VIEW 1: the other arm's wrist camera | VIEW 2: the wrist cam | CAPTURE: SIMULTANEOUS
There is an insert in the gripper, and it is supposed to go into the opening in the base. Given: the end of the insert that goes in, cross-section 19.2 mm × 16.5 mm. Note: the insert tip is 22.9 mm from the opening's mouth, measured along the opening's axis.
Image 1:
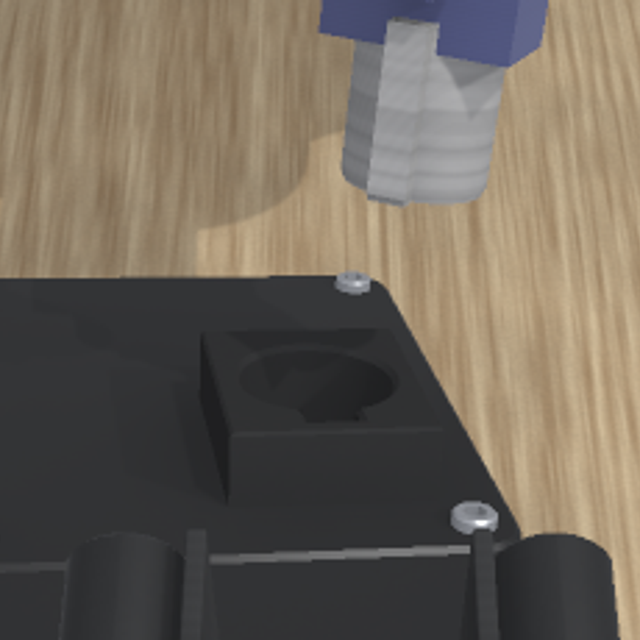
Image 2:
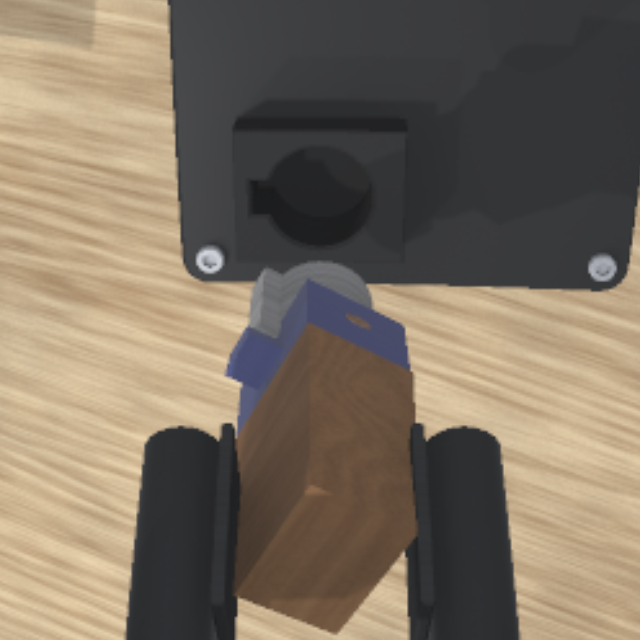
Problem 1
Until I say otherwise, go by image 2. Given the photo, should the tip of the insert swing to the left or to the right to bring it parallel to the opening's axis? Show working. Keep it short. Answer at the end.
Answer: Tip at (320, 305)
50 mm back along its center line: (323, 508)
If it were straight, that would be at (308, 485)
The difference has a component of 16.8 px to the right
At about 8.43 px/mm, that's 16.8 / 8.43 = 2.0 mm
Its tail end leans asin(2.0 / 50) = 2° that way, so its tip points to the left
Answer: right
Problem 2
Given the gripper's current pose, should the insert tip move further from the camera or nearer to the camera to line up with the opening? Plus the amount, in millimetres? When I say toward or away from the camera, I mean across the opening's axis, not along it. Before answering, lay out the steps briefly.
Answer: Image 2: tip at (320, 305), opening at (319, 198)
Image 1: tip at (412, 183), opening at (316, 376)
Let g be the gap along the axis, d the offset away from image 2's camera, and s the offset to the right in image 2
s ≈ 1.3 mm
In image 2 it looks 16.8 mm out along the axis: 0.33 g + 0.94 d - 0.01 s = 16.8
In image 1 it looks 22.0 mm out along the axis: 0.92 g + 0.05 d + 0.4 s = 22.0
Solving: g = 22.8 mm, d = 9.9 mm
Answer: 9.9 mm nearer
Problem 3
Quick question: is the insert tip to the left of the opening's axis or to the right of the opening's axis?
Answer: right
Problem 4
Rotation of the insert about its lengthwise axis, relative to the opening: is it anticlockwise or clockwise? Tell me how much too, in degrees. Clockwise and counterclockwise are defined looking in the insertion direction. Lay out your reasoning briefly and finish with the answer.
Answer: Across its tip, its midline runs from (268, 281) to (369, 329)
Matched to the opening, that would run from (262, 306) to (377, 305)
So it's rolled about 29° clockwise
Answer: 29° clockwise
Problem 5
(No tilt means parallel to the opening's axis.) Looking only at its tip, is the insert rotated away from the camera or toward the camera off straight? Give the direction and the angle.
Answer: Toward the camera, 4°
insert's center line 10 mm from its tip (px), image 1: (425, 92)
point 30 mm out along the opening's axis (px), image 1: (330, 120)
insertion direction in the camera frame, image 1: [-0.06, 0.83, 0.55]
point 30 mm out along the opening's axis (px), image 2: (314, 265)
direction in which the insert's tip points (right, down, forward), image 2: [-0.01, -0.64, 0.77]
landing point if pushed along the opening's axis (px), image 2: (323, 251)
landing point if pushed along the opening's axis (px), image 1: (396, 372)
